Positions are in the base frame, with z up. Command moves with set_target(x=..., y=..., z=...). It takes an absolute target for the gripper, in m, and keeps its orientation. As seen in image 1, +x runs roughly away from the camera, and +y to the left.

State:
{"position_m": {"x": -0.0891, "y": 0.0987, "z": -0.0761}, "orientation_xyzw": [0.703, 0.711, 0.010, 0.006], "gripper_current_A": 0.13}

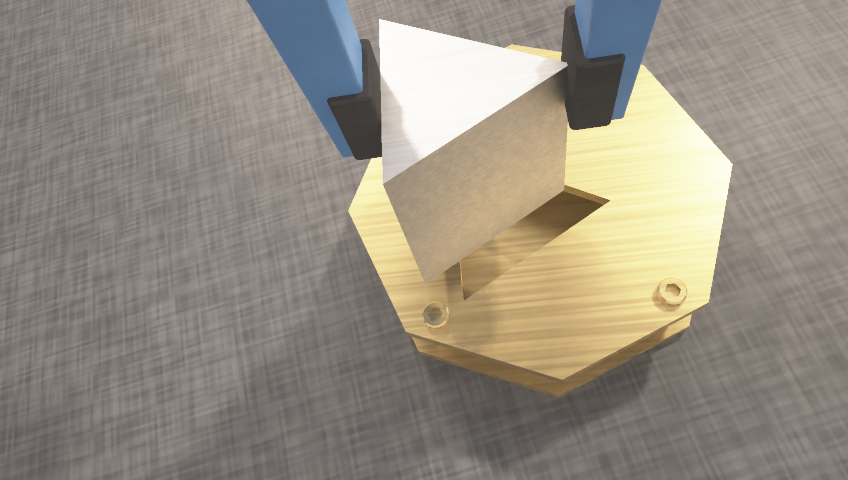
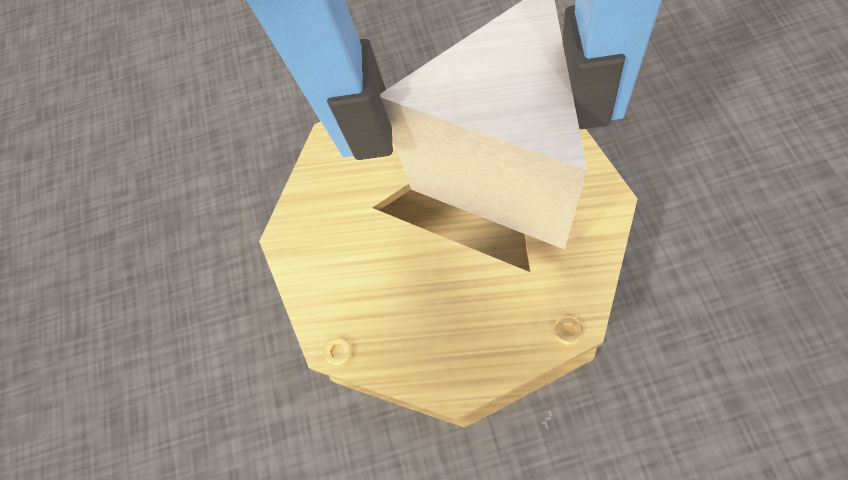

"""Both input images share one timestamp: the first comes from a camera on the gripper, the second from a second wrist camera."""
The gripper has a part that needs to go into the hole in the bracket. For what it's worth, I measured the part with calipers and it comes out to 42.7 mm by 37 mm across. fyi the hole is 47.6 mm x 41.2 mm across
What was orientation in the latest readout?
[0.703, 0.711, 0.010, 0.006]

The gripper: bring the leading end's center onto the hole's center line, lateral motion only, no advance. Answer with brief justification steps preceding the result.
Now at {"x": -0.0891, "y": 0.0987, "z": -0.0761}
Move by {"x": 0.0001, "y": -0.0098, "z": 0.0000}
x: -0.0891 + 0.0001 = -0.0890
y: 0.0987 - 0.0098 = 0.0889
z: -0.0761 + 0.0000 = -0.0761
Answer: set_target(x=-0.0890, y=0.0889, z=-0.0761)

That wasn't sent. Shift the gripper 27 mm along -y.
set_target(x=-0.0891, y=0.0717, z=-0.0761)
